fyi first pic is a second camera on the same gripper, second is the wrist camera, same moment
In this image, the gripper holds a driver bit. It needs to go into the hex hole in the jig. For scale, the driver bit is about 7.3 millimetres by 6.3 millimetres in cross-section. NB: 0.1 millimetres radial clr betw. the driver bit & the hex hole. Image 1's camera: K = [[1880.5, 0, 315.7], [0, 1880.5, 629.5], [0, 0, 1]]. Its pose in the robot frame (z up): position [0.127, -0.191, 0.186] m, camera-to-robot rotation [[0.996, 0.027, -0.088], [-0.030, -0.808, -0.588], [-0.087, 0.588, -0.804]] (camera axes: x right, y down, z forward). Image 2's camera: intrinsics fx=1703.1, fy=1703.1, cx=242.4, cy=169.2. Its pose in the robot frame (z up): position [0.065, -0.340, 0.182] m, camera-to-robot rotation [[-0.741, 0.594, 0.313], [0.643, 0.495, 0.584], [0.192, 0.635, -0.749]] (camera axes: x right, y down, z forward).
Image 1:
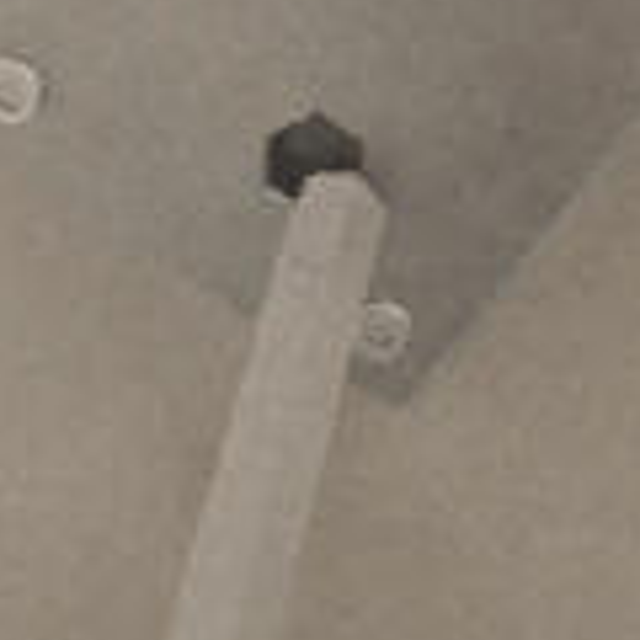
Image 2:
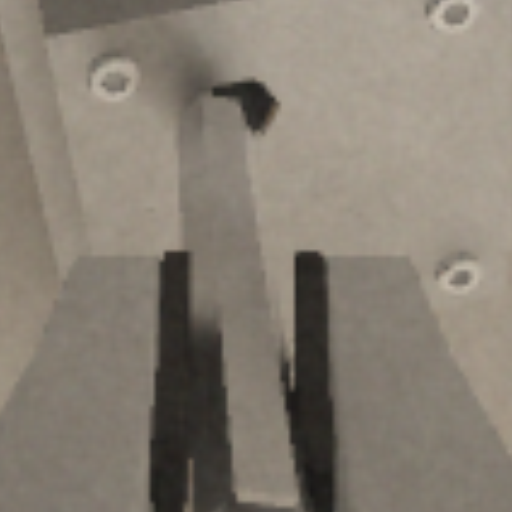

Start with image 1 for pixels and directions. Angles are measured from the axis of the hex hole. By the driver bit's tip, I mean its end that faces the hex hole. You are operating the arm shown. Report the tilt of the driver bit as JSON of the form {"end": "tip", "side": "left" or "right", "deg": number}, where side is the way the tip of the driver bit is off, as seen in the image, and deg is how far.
{"end": "tip", "side": "right", "deg": 3}
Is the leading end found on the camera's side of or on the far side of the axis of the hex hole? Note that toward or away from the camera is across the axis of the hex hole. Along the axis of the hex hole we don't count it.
Far side
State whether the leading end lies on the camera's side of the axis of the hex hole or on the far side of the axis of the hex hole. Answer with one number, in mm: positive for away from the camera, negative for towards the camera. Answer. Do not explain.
+1.5
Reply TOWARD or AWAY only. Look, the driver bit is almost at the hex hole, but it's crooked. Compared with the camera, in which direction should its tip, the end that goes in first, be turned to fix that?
AWAY
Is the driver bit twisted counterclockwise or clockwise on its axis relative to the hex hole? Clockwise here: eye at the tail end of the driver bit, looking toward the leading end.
Clockwise
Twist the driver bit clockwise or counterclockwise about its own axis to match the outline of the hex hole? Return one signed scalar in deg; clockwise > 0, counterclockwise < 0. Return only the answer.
-19
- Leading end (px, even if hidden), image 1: (341, 202)
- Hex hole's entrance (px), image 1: (314, 167)
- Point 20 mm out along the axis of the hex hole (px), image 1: (287, 286)
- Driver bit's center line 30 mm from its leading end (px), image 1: (253, 523)
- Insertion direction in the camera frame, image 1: [0.09, -0.59, 0.80]
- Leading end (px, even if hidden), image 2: (213, 125)
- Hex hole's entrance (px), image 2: (239, 112)
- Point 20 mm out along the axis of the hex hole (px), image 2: (281, 248)
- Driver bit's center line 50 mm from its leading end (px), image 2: (237, 352)
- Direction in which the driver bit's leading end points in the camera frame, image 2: [-0.05, -0.34, 0.94]
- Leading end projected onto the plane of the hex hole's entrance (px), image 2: (210, 114)
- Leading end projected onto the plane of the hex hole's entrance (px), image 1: (342, 193)
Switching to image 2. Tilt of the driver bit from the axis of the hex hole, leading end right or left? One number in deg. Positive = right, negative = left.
+3
